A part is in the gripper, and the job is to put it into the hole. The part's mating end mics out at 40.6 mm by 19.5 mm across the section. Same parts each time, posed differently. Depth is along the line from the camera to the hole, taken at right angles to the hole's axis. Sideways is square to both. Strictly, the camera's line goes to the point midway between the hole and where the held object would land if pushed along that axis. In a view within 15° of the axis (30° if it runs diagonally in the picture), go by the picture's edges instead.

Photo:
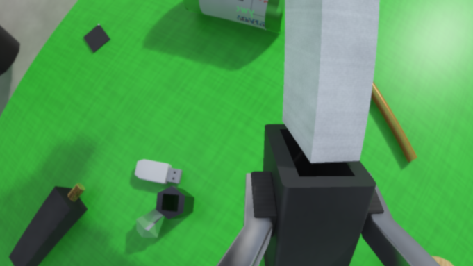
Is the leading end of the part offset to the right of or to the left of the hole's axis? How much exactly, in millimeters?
right, 1.0 mm

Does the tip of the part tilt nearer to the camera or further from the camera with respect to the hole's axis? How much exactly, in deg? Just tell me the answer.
0°

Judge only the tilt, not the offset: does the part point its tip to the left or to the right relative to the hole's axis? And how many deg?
0°

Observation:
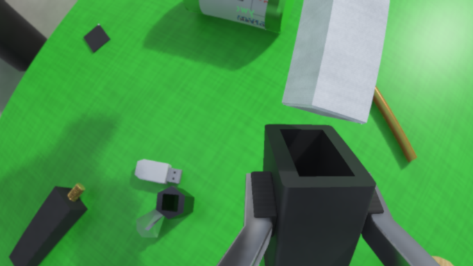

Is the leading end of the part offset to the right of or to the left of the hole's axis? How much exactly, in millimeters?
right, 0.2 mm

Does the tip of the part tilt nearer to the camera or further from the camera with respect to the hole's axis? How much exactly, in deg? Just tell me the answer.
nearer, 20°

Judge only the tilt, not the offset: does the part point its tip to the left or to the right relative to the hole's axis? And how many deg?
left, 8°

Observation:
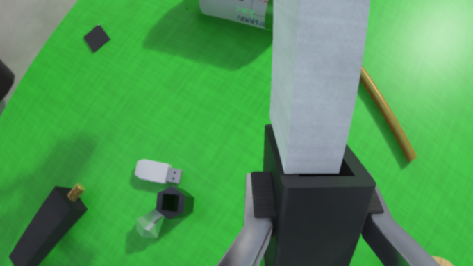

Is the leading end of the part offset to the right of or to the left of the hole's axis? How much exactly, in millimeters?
left, 5.4 mm

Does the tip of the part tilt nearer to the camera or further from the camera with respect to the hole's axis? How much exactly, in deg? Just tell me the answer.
further, 7°

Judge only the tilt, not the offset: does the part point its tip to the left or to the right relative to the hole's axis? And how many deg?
left, 2°

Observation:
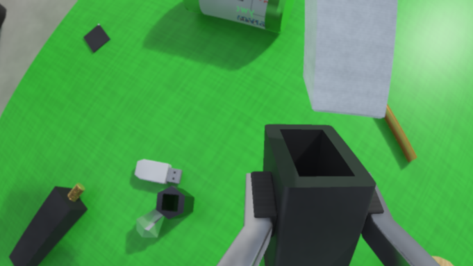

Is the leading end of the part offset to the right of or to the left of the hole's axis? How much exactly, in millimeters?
right, 6.2 mm

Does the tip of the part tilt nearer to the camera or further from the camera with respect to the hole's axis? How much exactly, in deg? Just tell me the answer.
0°

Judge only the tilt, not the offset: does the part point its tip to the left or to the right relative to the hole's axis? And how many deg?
0°

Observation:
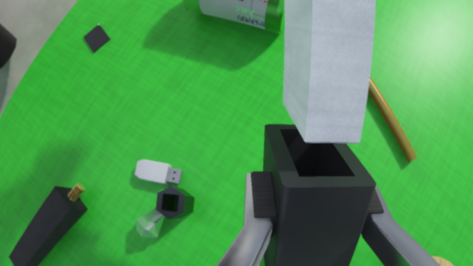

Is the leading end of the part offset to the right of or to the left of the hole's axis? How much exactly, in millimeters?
0.0 mm

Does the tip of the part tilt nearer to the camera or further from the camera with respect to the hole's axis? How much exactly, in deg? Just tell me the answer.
0°

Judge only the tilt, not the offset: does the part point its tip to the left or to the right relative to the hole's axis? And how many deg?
0°

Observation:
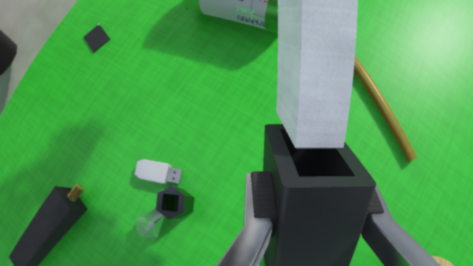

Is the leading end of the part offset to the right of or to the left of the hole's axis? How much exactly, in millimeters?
left, 3.9 mm

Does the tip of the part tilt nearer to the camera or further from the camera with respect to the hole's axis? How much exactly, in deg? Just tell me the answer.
0°

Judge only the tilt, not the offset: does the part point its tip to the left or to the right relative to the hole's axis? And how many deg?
0°

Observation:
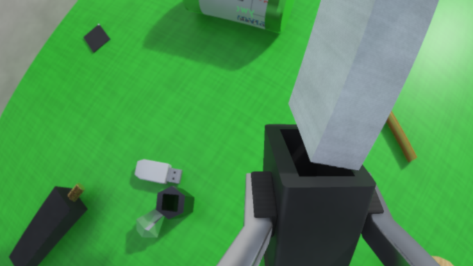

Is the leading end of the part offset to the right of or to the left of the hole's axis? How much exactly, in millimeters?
right, 2.0 mm

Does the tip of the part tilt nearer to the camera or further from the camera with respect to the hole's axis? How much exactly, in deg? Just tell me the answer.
further, 6°

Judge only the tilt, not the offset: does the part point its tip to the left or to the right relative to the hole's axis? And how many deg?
left, 15°

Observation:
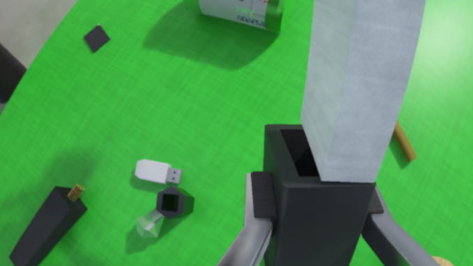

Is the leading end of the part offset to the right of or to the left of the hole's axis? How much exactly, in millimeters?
right, 7.9 mm

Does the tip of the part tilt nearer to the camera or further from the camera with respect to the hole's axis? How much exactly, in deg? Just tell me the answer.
further, 7°

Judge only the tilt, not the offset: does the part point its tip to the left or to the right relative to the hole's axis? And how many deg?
left, 4°
